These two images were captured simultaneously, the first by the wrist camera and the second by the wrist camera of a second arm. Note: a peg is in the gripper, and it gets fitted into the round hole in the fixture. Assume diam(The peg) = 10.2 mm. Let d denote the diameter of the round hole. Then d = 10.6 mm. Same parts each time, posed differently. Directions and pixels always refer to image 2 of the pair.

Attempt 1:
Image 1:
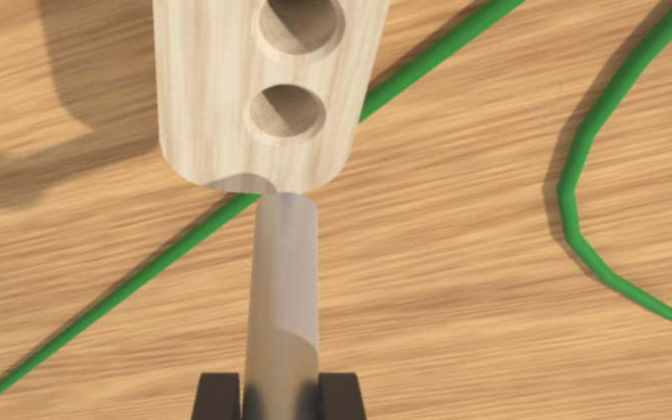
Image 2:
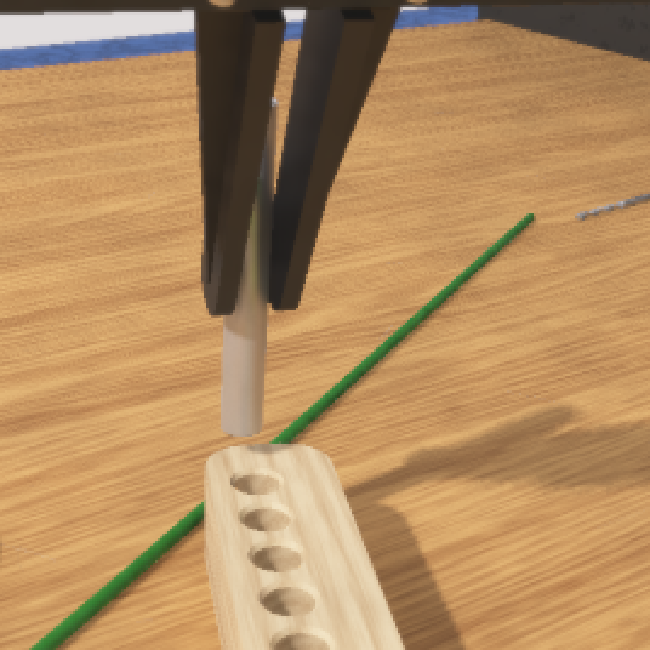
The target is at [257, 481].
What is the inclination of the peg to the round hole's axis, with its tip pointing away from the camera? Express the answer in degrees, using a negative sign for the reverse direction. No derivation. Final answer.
-2
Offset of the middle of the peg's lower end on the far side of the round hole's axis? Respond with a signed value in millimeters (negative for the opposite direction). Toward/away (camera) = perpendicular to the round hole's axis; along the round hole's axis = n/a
+14.0
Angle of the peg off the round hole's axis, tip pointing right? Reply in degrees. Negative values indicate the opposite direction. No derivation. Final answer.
-1
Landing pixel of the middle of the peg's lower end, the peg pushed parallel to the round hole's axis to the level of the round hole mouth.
[240, 452]
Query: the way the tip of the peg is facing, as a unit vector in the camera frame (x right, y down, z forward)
[-0.05, 0.87, 0.49]

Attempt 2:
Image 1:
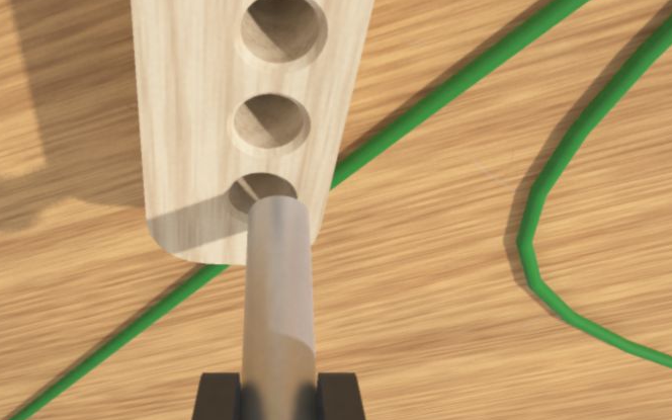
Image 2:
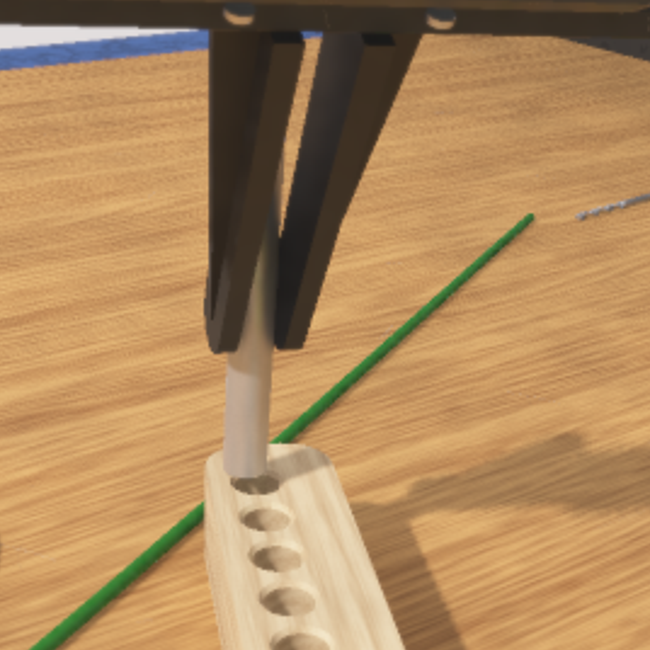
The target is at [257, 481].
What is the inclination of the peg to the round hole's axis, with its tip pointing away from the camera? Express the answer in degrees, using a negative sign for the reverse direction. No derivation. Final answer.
-3
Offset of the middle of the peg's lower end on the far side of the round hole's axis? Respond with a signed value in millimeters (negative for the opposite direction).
-0.8
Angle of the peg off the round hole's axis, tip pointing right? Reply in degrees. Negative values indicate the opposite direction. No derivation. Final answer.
-2
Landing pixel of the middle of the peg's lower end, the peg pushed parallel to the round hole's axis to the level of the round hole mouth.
[244, 482]
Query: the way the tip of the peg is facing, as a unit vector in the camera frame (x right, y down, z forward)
[-0.06, 0.87, 0.49]

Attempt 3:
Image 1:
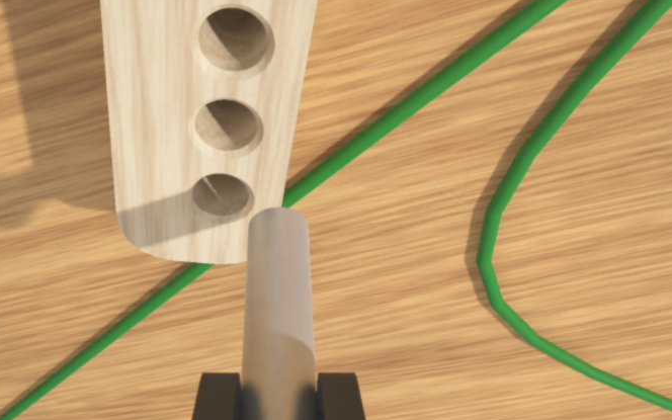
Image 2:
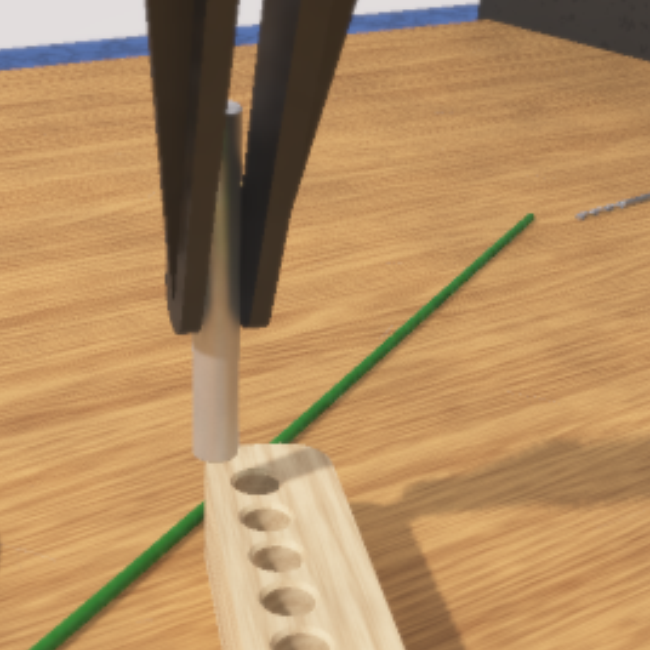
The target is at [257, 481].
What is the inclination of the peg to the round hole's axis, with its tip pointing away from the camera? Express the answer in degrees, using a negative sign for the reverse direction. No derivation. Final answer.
0
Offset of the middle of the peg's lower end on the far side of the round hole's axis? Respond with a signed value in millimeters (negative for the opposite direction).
-5.7
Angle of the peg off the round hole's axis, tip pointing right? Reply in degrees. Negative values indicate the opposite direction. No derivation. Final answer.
0
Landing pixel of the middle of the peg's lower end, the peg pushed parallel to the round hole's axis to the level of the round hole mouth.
[215, 493]
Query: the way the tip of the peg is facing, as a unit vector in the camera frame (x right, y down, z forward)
[-0.03, 0.85, 0.53]

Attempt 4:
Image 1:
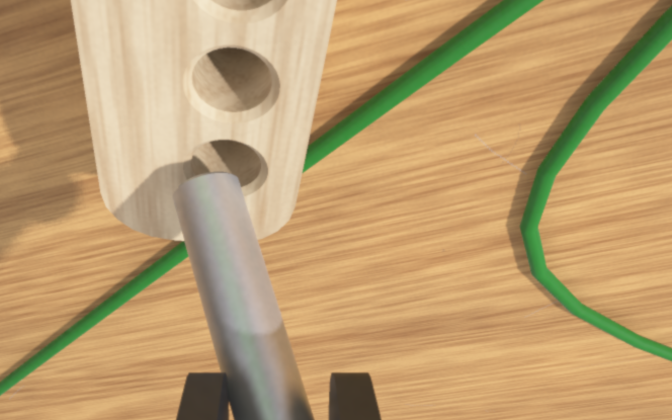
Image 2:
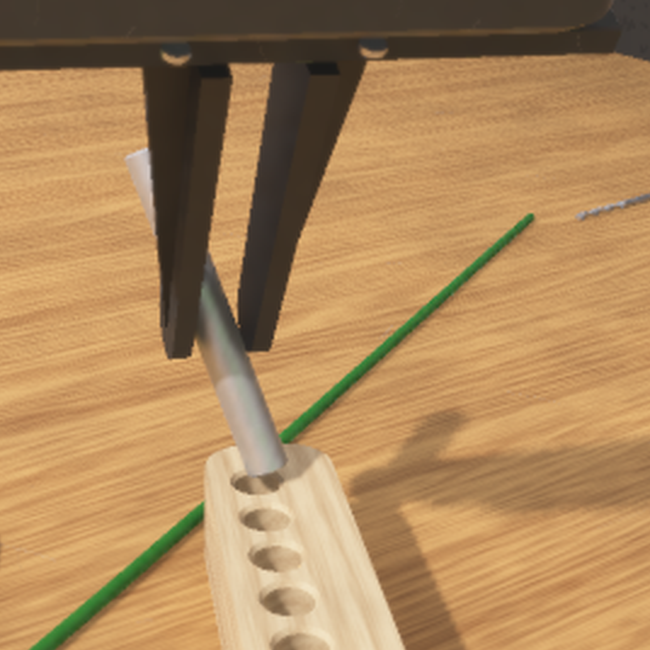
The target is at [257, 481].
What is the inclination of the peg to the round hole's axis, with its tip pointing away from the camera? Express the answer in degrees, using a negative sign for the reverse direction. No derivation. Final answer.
-15
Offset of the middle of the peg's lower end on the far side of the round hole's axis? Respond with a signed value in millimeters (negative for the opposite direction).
+2.0
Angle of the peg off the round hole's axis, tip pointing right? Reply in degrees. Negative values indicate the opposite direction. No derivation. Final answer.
+22
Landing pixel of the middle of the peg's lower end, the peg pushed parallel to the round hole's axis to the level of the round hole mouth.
[268, 477]
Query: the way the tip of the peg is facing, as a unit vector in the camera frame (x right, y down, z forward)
[0.35, 0.89, 0.28]

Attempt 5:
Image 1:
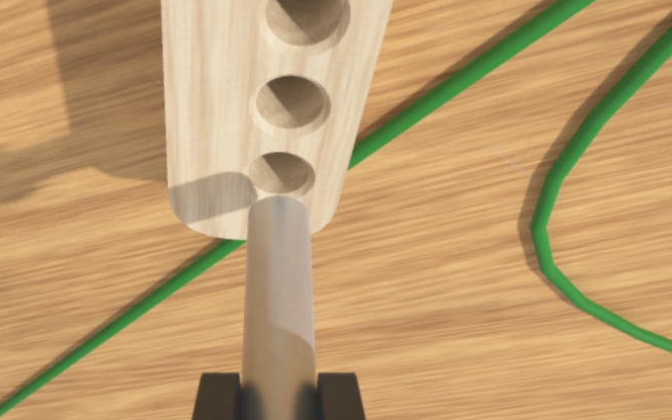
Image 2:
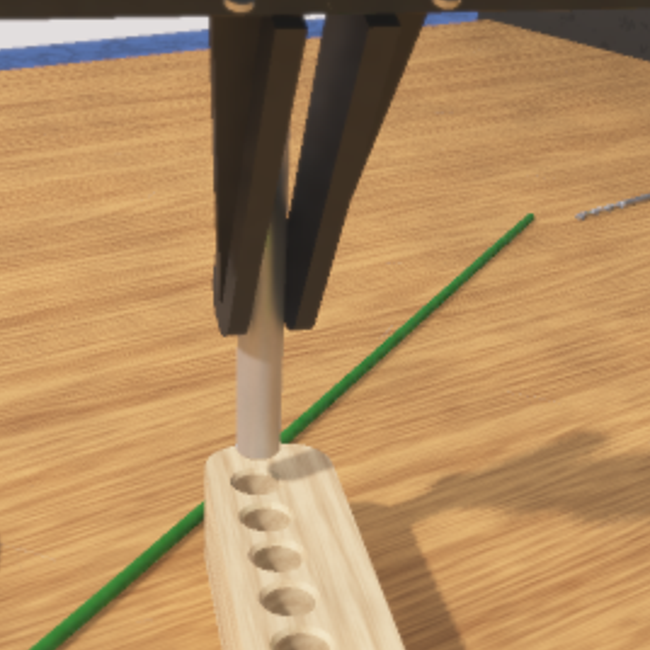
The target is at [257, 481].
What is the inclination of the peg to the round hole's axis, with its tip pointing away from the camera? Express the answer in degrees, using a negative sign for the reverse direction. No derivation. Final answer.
0
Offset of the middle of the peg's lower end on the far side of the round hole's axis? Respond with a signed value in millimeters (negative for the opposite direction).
0.0
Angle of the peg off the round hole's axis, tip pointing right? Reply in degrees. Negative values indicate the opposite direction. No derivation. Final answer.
0
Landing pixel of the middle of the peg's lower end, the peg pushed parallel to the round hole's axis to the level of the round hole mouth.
[257, 481]
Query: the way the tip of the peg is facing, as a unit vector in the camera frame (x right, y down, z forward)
[-0.03, 0.85, 0.53]
